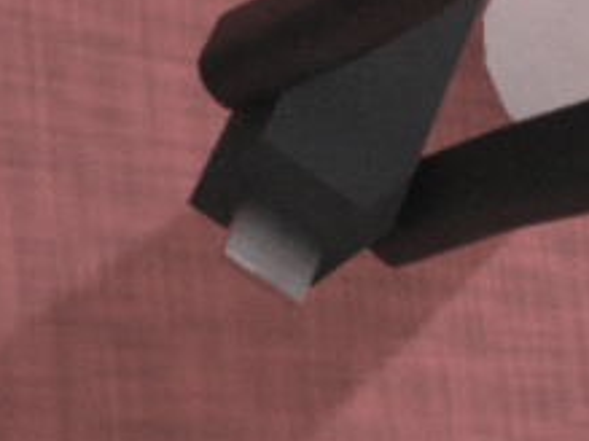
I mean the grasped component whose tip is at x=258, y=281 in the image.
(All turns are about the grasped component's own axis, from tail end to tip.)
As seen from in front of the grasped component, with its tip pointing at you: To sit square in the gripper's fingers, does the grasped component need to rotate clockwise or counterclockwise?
Clockwise
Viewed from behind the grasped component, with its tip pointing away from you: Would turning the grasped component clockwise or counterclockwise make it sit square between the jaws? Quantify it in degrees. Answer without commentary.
Counterclockwise, 14 degrees
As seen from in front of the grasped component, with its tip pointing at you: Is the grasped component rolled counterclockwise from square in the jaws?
Yes
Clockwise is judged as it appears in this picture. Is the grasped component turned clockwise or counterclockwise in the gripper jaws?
Counterclockwise
